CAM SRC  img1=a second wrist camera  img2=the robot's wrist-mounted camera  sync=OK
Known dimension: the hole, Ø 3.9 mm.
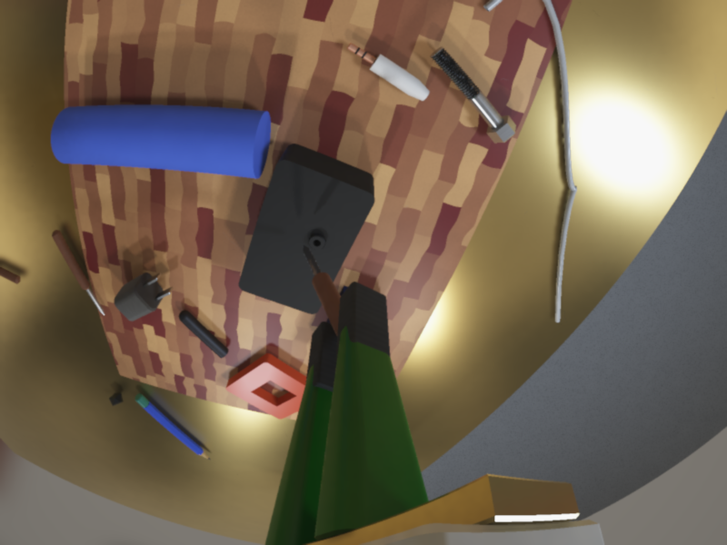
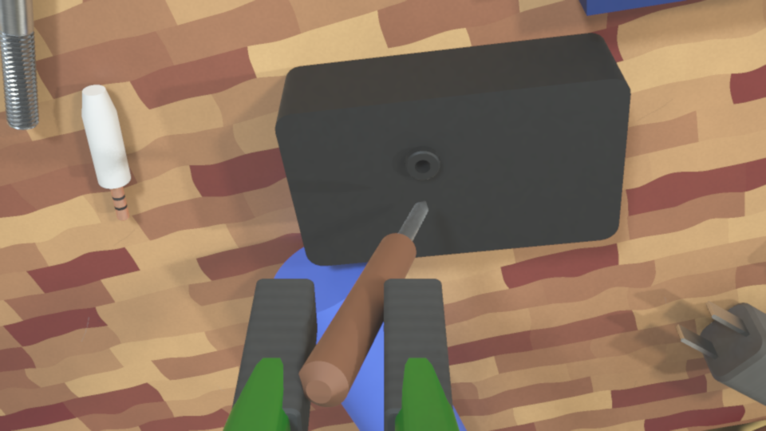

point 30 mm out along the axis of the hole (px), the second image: [428, 247]
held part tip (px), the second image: [424, 201]
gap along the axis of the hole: 6 mm
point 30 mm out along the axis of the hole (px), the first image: [309, 281]
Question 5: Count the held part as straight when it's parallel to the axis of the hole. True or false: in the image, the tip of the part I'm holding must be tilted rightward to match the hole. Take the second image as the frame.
False
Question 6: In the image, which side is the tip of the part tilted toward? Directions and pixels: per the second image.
Right
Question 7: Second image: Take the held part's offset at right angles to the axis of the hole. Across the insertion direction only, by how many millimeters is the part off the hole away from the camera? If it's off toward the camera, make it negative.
+6 mm
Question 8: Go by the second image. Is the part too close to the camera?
No.
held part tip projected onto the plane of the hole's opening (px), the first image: [305, 238]
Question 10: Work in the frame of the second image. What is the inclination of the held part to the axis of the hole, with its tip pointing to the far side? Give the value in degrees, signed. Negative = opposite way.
18
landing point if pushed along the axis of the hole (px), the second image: [423, 186]
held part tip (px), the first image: [304, 245]
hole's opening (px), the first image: [316, 243]
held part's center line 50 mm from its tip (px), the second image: [373, 293]
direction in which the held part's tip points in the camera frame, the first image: [-0.36, -0.52, 0.77]
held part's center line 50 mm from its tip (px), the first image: [336, 309]
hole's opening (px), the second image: [422, 166]
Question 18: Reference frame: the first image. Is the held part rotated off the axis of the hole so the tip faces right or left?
left
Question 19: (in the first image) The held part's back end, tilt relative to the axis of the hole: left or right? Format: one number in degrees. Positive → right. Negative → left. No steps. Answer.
20
